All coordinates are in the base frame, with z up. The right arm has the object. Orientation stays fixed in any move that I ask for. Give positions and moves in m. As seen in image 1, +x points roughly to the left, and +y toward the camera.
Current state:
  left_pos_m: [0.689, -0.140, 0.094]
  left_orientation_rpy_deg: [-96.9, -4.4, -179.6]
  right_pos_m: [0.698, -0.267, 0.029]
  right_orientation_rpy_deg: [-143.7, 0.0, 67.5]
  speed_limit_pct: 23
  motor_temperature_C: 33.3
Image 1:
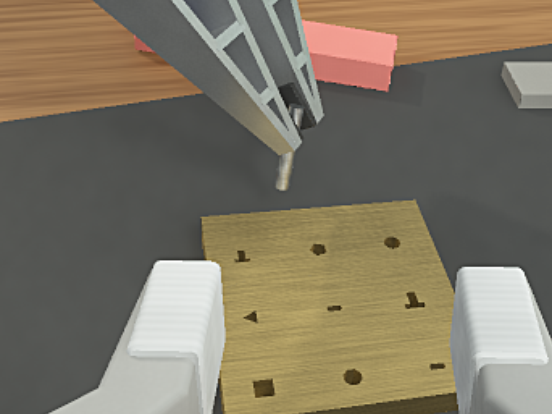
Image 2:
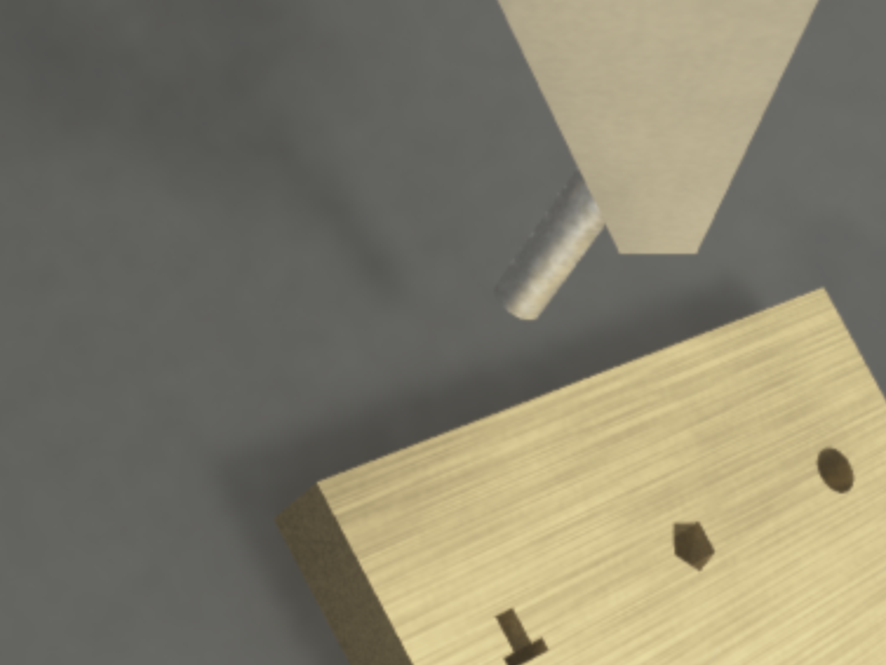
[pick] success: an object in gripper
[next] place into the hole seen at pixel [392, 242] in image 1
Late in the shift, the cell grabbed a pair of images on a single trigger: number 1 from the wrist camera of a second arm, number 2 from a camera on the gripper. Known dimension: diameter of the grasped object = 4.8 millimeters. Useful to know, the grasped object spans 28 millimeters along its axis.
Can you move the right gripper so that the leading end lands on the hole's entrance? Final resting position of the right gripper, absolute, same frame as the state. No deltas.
[0.662, -0.248, 0.027]
